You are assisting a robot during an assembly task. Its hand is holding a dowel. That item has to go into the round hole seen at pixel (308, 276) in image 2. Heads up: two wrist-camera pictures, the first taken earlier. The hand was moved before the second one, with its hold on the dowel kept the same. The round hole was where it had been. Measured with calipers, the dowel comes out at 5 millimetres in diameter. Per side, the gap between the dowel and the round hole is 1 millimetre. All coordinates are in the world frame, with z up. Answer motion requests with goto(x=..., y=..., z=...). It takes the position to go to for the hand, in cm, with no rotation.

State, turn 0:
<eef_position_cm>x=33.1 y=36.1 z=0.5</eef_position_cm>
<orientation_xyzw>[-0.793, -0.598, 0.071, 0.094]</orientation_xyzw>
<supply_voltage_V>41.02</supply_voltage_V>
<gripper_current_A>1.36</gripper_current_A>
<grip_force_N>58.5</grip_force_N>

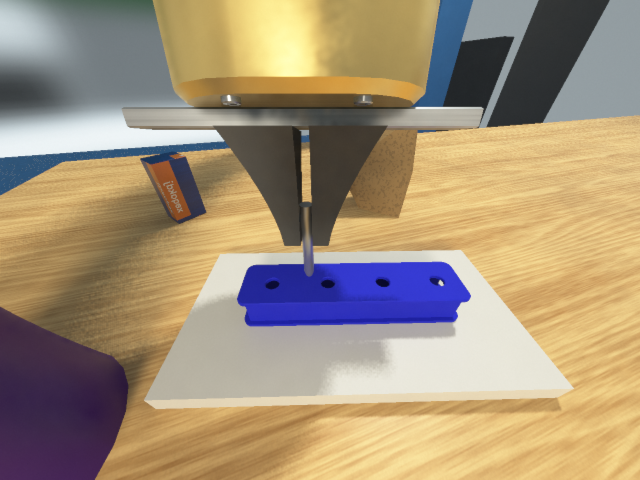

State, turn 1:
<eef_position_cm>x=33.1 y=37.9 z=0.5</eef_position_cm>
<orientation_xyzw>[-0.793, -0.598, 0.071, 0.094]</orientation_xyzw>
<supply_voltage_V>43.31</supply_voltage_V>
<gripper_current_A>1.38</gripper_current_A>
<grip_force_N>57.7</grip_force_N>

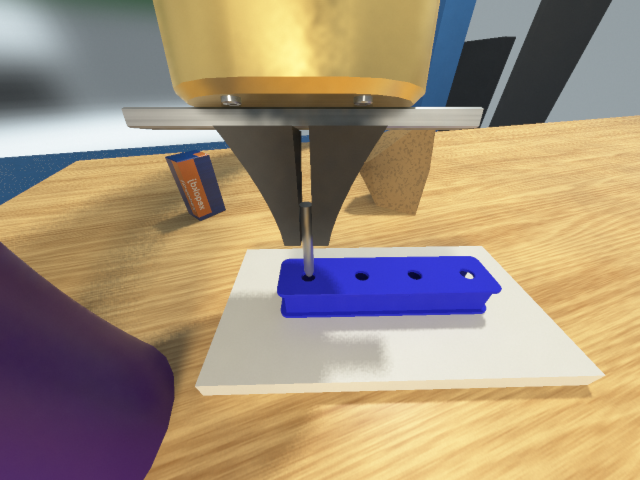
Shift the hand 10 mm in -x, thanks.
goto(x=32.1, y=37.9, z=0.5)
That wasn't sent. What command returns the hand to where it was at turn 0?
goto(x=33.1, y=36.1, z=0.5)
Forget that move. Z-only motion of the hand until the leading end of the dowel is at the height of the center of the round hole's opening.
goto(x=33.1, y=37.9, z=0.3)
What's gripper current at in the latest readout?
1.38 A
